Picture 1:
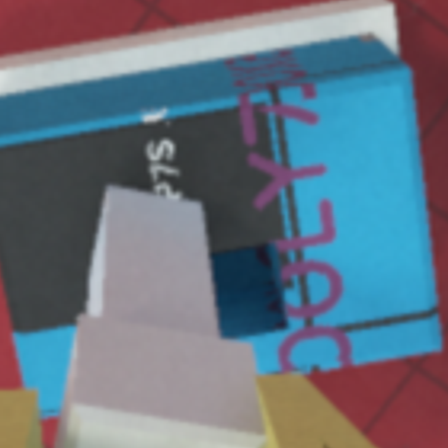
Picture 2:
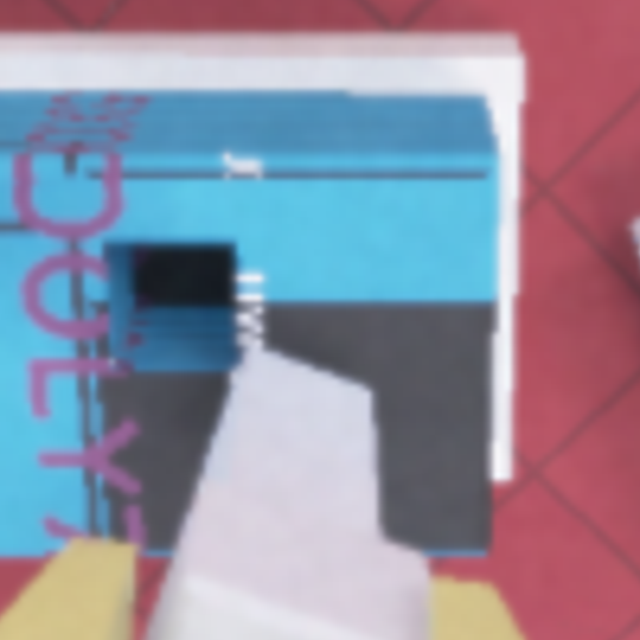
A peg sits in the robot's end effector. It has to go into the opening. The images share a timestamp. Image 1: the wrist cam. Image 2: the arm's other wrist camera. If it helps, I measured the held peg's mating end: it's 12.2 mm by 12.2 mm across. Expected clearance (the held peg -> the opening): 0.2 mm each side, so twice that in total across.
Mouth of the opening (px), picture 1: (237, 293)
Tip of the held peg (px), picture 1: (145, 238)
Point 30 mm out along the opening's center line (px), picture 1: (256, 373)
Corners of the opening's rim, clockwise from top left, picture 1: (183, 257), (276, 241), (290, 329), (198, 345)
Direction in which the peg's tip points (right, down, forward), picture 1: [-0.06, -0.40, 0.92]
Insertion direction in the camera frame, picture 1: [-0.07, -0.34, 0.94]
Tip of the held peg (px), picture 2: (287, 427)
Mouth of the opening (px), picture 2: (173, 307)
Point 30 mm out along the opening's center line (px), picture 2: (143, 411)
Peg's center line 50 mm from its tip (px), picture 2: (275, 616)
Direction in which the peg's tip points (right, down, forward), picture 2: [-0.02, -0.45, 0.89]
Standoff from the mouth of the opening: 3.2 mm
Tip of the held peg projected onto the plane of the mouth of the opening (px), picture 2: (289, 416)
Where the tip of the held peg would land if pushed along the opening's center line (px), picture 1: (145, 232)
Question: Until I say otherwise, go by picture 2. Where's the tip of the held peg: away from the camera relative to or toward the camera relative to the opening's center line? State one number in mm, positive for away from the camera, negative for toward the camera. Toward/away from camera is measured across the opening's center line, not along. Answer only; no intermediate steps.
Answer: 8.0
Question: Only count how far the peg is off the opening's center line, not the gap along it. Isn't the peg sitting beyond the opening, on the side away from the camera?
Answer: Yes
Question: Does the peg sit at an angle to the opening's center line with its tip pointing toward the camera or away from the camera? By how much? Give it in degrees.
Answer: Away, 3 degrees
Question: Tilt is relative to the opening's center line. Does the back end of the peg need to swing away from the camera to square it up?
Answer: Yes
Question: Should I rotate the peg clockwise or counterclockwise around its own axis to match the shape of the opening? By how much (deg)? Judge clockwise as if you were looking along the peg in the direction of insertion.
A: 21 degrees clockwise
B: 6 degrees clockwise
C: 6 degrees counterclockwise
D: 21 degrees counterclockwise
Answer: D
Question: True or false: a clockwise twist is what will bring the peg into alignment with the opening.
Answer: False
